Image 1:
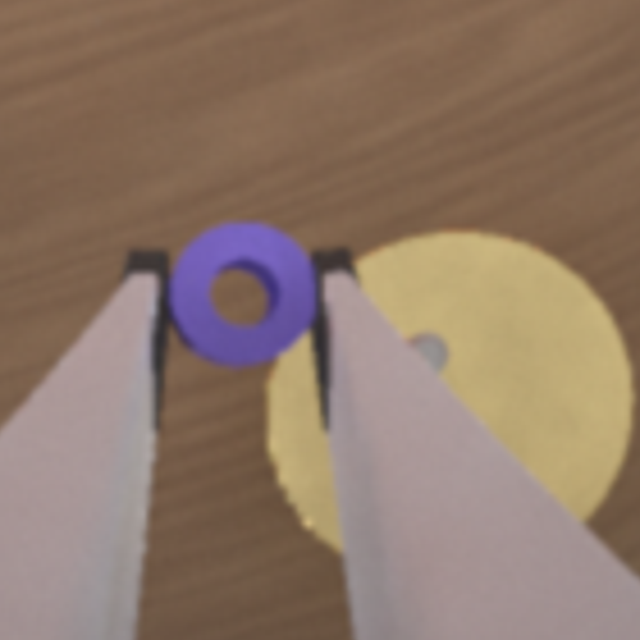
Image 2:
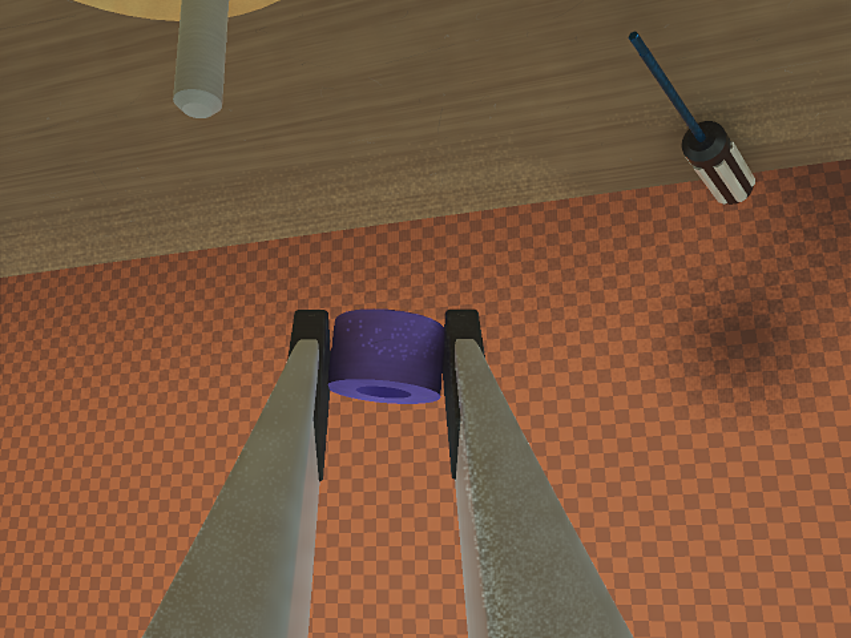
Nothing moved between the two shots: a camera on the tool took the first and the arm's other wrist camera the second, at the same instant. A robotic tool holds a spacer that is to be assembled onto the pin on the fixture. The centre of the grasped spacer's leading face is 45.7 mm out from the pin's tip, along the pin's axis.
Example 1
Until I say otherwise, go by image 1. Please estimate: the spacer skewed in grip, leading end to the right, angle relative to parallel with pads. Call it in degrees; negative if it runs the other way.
-6
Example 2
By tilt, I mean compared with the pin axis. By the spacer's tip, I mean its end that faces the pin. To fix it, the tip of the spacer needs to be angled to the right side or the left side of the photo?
It needs to be angled to the right side.
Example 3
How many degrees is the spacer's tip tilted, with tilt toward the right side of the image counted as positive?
-6°
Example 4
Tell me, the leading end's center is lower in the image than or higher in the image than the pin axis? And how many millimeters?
Higher, 8.1 mm
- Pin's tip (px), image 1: (427, 353)
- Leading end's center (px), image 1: (234, 301)
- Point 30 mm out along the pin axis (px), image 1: (456, 343)
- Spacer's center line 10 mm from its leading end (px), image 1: (241, 295)
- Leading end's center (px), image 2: (390, 325)
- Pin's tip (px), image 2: (197, 110)
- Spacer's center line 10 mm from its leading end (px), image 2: (385, 372)
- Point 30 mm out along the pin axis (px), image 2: (187, 241)
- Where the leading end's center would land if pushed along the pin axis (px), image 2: (389, 132)
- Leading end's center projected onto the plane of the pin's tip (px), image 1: (233, 323)
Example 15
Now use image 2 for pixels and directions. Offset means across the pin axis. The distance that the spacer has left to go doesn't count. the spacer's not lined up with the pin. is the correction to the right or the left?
to the left
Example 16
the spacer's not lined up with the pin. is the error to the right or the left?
to the right
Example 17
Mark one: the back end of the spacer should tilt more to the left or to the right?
right
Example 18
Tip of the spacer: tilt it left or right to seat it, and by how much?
Left by 6°
